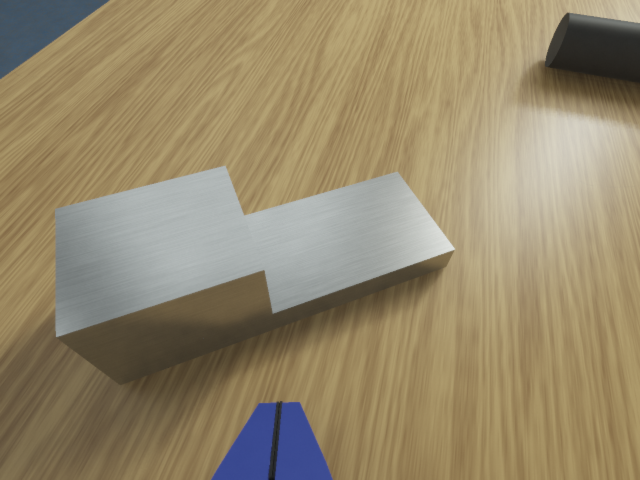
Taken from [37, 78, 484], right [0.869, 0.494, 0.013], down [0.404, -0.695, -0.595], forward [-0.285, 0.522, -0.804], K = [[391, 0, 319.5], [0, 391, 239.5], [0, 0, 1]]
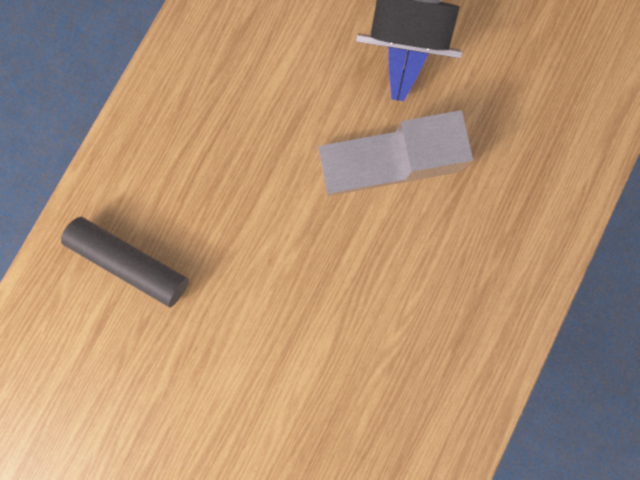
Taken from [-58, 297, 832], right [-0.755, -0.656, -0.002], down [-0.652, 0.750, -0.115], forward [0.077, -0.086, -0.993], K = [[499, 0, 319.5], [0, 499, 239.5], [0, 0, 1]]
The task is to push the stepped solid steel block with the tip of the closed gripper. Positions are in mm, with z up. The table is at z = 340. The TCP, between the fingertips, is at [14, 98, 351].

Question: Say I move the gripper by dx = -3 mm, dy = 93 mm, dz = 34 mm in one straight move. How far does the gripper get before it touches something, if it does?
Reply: All the way
